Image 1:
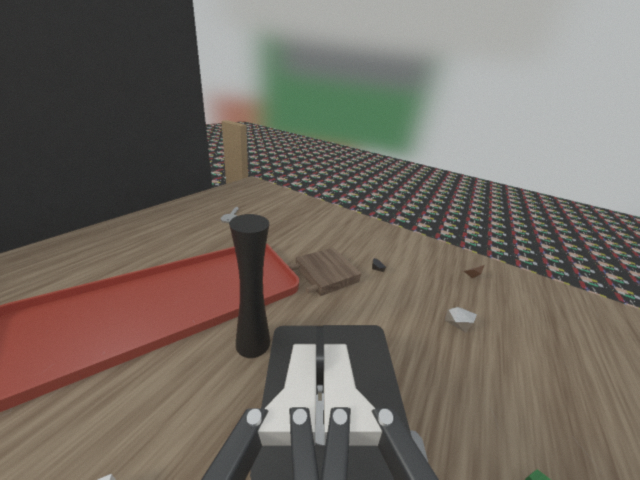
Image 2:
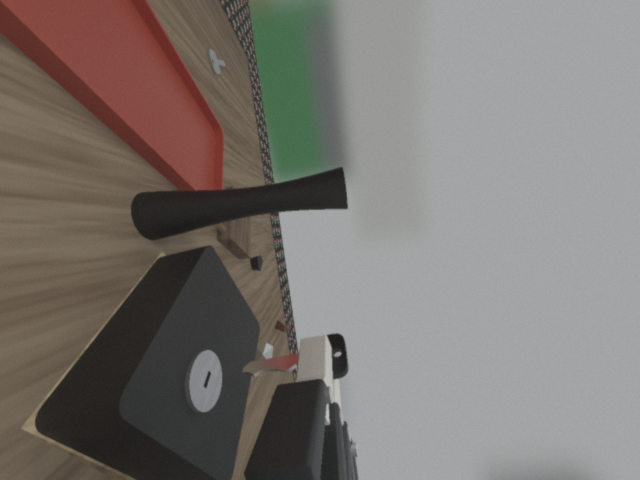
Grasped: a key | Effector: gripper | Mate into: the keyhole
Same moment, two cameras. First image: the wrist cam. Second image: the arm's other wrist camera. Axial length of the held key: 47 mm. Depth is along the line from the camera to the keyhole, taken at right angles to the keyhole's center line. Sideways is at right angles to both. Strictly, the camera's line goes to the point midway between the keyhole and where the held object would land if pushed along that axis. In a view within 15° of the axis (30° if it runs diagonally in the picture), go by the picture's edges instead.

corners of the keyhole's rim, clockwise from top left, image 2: (208, 370), (211, 373), (206, 389), (203, 386)
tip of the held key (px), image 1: (320, 400)
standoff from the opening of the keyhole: 19.7 mm
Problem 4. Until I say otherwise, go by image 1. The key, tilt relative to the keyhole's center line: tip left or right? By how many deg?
0.0°
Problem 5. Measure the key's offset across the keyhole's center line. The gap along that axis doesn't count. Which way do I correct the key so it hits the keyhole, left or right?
right
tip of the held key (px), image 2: (243, 371)
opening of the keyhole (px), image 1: (325, 417)
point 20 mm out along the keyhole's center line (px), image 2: (247, 372)
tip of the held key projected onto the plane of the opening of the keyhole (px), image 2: (203, 378)
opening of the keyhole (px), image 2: (207, 379)
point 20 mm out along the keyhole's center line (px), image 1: (325, 397)
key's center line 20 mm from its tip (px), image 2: (286, 363)
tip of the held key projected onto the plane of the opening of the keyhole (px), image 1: (320, 419)
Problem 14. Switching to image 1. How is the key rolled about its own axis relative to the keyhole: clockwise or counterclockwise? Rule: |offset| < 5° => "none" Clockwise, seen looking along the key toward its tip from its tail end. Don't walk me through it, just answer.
none
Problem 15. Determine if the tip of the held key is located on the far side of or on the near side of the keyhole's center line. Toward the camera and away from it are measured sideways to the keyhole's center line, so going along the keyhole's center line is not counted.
near side
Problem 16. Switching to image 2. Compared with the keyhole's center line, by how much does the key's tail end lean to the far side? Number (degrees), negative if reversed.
0.0
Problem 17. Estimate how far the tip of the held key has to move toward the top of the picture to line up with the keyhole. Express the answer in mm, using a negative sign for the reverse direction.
-0.6
